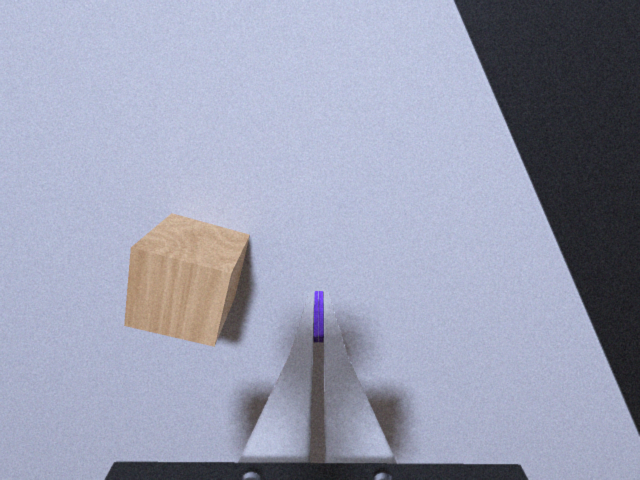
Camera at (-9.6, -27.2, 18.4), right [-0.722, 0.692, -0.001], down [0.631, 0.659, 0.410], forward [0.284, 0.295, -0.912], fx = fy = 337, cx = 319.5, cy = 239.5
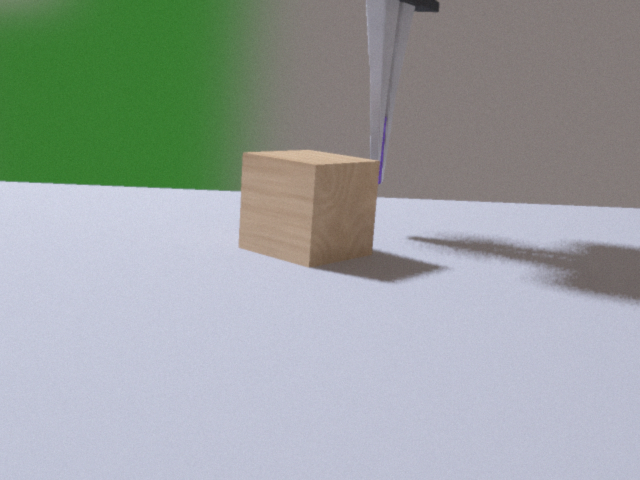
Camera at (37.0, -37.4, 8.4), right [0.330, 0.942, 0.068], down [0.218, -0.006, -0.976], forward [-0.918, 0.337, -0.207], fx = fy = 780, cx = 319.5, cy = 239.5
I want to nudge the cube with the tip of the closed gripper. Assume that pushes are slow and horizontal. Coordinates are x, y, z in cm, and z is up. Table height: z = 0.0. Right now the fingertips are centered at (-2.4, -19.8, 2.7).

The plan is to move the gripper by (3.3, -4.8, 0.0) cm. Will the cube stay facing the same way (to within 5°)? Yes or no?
No

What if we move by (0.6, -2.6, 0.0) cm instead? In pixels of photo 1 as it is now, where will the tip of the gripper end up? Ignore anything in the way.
(276, 270)

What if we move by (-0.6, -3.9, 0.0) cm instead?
(273, 239)

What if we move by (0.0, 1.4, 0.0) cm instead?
(336, 308)

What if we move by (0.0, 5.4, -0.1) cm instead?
(381, 348)

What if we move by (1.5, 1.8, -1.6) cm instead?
(322, 311)

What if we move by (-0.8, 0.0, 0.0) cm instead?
(329, 285)
